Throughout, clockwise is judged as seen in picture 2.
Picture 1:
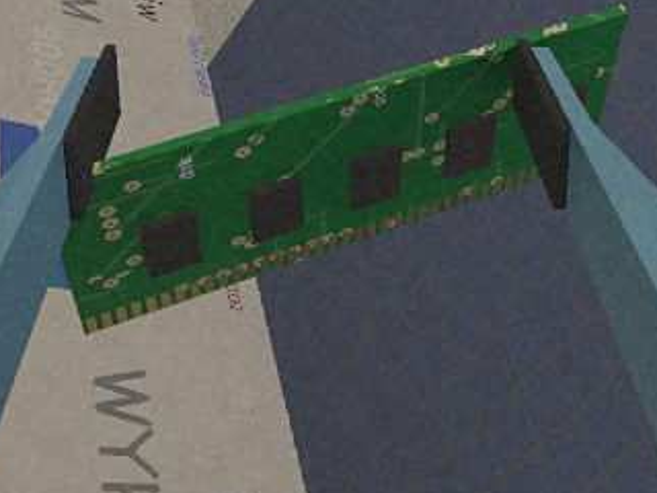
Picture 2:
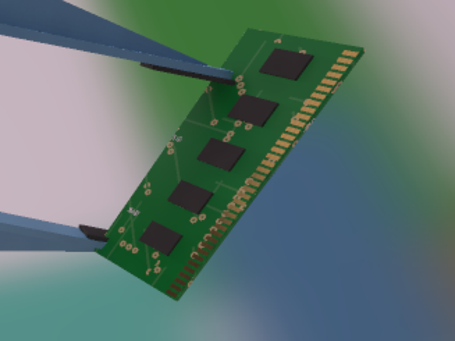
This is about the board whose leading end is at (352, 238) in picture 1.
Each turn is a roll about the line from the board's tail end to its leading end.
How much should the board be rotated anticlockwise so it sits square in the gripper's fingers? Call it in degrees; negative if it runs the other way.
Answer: 19
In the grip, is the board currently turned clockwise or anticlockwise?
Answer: clockwise
